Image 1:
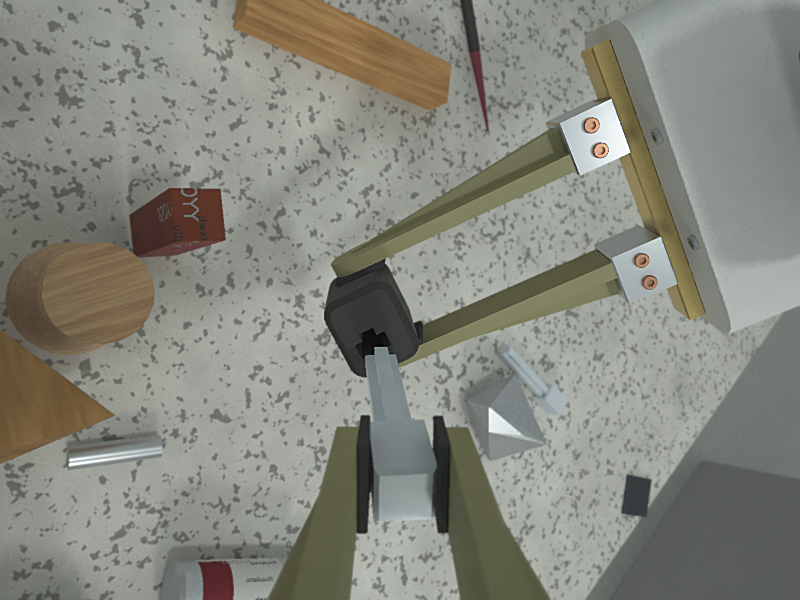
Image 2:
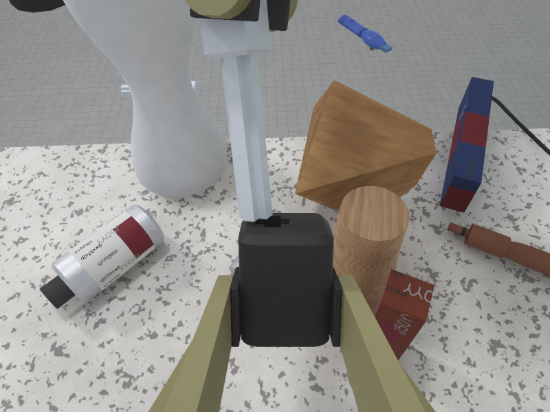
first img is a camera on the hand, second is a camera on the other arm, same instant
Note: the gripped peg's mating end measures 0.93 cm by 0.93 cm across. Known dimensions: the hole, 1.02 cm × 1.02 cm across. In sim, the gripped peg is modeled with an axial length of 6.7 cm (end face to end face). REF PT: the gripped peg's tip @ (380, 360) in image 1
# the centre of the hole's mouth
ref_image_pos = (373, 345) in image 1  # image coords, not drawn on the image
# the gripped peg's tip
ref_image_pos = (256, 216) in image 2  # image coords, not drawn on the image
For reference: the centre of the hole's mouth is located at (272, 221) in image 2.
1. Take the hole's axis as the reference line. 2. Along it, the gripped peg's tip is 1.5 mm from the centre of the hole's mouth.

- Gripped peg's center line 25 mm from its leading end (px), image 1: (387, 399)
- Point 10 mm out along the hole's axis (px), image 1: (373, 356)
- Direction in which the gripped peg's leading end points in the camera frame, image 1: [-0.11, -0.33, 0.94]
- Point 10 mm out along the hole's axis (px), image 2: (272, 189)
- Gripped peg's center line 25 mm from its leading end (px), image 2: (247, 134)
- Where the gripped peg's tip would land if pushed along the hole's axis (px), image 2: (256, 221)
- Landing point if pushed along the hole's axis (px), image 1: (380, 358)
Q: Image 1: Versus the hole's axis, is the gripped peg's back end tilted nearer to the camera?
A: No
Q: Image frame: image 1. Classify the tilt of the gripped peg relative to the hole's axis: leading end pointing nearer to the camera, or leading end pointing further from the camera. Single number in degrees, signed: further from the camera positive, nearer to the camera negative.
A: -4.5
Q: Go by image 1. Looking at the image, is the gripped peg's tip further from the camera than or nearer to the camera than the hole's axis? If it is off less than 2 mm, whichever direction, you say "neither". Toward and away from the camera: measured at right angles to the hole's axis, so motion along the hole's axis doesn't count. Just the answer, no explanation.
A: Further
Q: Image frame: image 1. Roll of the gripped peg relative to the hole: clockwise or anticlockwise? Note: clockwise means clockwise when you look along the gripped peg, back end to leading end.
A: Clockwise
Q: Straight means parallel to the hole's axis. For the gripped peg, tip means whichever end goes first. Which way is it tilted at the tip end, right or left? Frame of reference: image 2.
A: right
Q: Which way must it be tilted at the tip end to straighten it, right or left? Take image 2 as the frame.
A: left
